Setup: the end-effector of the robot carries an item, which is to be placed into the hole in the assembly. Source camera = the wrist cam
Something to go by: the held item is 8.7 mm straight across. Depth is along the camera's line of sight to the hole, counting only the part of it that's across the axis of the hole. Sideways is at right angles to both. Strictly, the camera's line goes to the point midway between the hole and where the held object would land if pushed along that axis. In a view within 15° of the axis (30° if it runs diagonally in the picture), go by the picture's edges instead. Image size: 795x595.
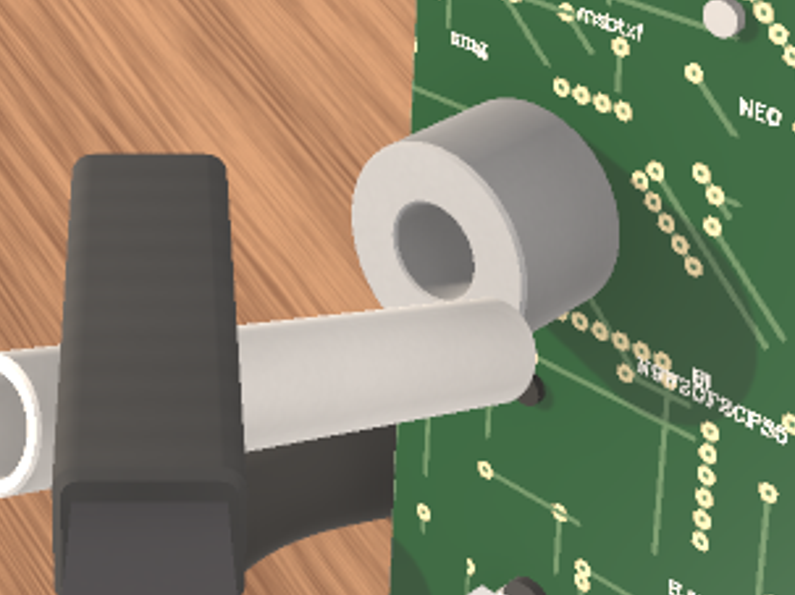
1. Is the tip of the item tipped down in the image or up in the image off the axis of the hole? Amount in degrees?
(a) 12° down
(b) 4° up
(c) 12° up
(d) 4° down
a
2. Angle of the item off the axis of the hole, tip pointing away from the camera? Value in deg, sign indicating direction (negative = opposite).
+15
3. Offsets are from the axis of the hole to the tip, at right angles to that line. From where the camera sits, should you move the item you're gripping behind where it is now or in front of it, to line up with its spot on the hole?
Behind
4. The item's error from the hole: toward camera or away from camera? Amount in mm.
Toward camera, 7.4 mm.
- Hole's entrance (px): [433, 252]
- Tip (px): [492, 350]
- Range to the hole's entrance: 18.5 cm
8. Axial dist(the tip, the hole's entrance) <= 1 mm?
No
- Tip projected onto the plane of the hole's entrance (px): [538, 322]
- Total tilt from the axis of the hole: 19°
